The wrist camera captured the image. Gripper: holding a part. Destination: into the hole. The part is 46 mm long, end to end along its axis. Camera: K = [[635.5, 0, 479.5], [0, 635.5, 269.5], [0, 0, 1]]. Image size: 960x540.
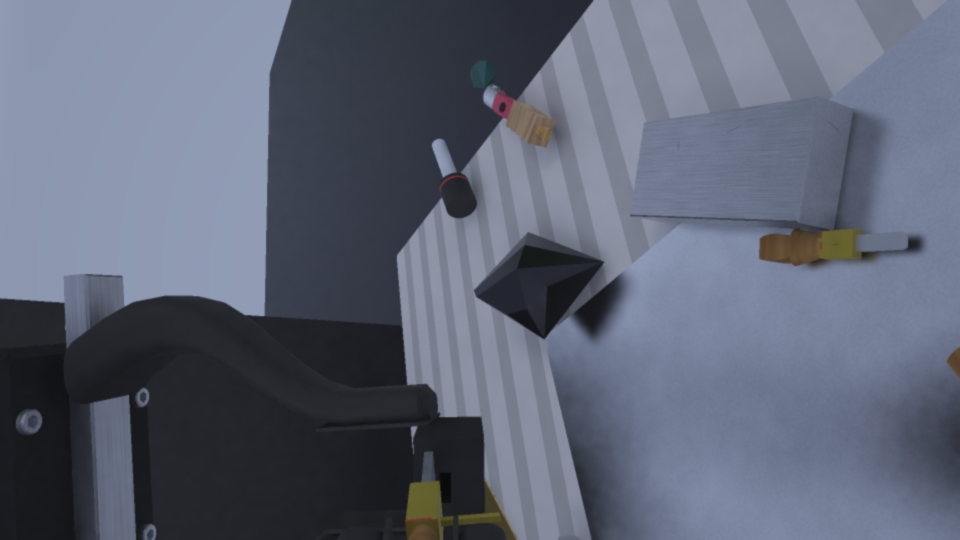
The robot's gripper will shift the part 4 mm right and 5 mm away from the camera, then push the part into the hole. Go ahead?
No. Swing the part's back end 3.5° left and 14.9° toward the camera, pivoting on its leading end. Turn it 3.5° clockwise, as seen from its back end. Then make that move, and push it straight in.
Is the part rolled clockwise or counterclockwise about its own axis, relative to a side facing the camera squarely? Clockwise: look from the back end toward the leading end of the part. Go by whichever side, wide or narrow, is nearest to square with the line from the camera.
Counterclockwise
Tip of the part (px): [429, 461]
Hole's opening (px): [445, 488]
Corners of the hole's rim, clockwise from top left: [439, 472], [450, 472], [450, 503], [439, 503]
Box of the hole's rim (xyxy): [439, 472, 450, 503]
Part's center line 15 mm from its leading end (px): [426, 509]
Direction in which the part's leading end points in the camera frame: [-0.04, -0.22, 0.98]
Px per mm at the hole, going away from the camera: 5.6
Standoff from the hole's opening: 1 mm
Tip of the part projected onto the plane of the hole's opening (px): [430, 459]
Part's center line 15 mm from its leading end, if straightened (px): [424, 485]
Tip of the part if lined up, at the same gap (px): [445, 489]
